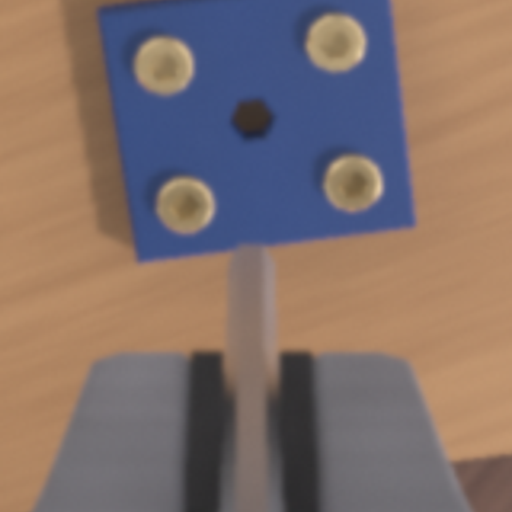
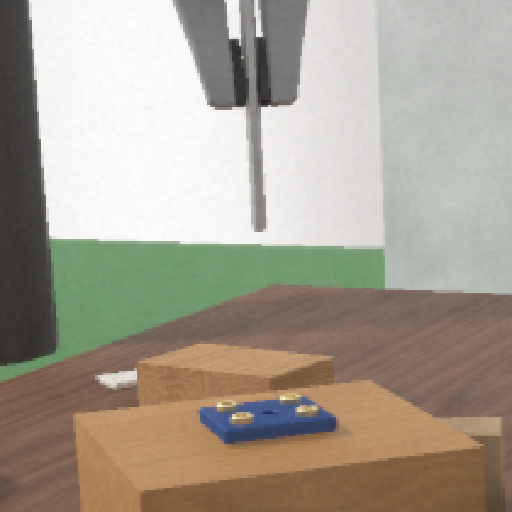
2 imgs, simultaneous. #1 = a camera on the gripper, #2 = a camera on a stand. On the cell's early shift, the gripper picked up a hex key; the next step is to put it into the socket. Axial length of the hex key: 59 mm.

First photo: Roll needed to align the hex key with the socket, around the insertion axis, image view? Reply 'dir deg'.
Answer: ccw 7.7

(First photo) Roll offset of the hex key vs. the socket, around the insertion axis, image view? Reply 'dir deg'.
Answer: cw 7.7

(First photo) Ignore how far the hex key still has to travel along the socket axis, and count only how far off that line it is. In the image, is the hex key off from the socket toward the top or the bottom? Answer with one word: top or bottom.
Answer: bottom

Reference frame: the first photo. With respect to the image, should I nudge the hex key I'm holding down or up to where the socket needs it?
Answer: up

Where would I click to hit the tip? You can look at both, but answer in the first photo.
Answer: [251, 262]

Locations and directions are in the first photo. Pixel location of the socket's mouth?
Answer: [251, 119]

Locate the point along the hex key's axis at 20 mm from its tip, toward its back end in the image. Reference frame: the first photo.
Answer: [251, 350]

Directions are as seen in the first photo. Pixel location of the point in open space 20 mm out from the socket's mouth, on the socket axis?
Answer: [251, 175]

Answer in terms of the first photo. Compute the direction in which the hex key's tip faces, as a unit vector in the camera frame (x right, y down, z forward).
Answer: [0.00, -0.36, 0.93]

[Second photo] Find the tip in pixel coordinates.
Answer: [259, 230]

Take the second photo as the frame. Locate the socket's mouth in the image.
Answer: [270, 412]

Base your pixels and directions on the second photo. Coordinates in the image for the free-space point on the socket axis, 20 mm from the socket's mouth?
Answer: [265, 328]

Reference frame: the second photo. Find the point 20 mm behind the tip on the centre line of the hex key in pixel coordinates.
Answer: [254, 141]

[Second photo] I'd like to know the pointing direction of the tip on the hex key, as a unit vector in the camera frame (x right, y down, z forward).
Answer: [0.04, 0.95, 0.31]

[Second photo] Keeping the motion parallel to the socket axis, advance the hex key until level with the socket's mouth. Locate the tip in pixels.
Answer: [269, 411]

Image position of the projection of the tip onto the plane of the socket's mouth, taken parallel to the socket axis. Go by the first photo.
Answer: [251, 127]

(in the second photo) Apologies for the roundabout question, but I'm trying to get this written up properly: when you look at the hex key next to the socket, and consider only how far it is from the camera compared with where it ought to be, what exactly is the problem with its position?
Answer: It's too far from the camera
